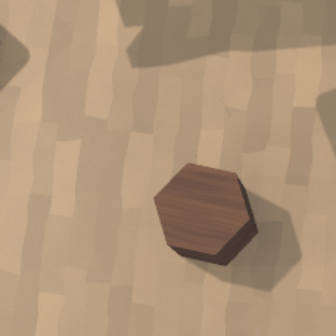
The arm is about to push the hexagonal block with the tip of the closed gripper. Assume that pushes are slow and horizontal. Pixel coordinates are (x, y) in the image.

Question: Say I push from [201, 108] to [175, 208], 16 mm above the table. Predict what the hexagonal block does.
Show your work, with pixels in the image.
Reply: In the image, it goes mostly down.
The center of mass is at [207, 215].
The push's line passes left of the center of mass.
Pushing down, left of the center of mass, turns it counterclockwise.
Answer: It slides, and turns counterclockwise by about 30° (seen from above).
